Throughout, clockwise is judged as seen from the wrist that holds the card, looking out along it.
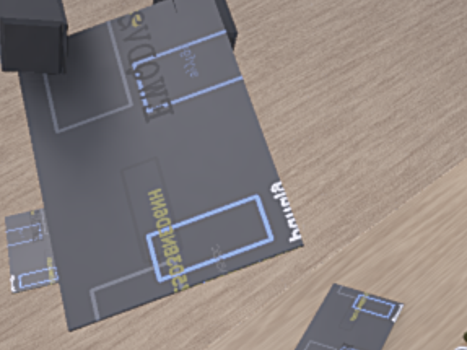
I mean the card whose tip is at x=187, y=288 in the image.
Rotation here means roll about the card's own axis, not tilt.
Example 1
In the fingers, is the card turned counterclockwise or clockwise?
clockwise

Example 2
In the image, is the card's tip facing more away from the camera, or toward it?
toward
